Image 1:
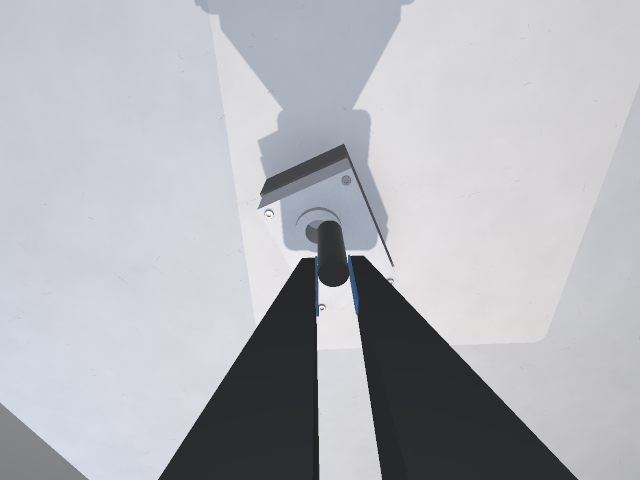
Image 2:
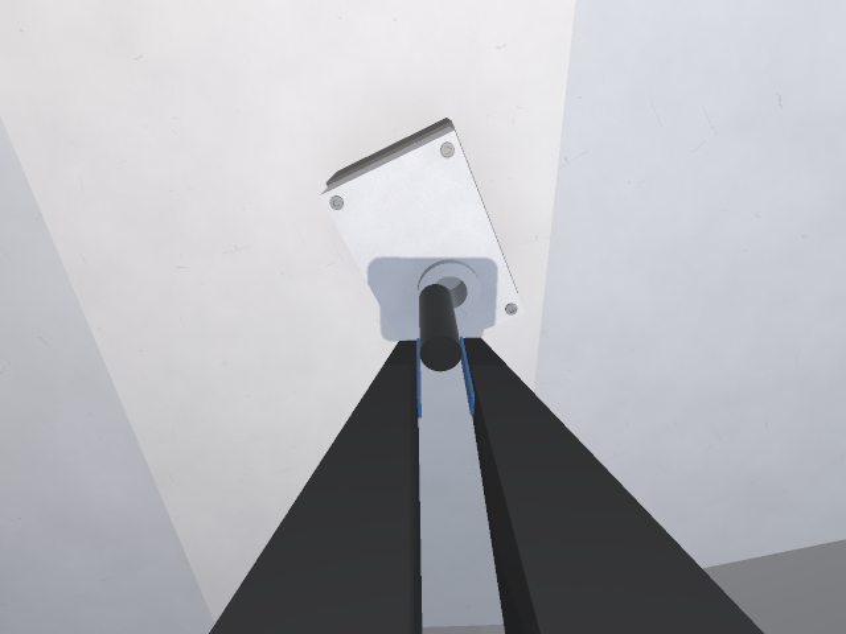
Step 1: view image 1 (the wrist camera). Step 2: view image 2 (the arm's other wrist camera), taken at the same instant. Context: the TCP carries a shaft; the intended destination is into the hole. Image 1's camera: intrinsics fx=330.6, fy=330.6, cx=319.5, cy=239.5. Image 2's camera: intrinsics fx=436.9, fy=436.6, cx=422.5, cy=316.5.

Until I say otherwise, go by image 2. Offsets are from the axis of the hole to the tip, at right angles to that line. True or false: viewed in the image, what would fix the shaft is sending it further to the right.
True
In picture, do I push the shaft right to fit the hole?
Yes
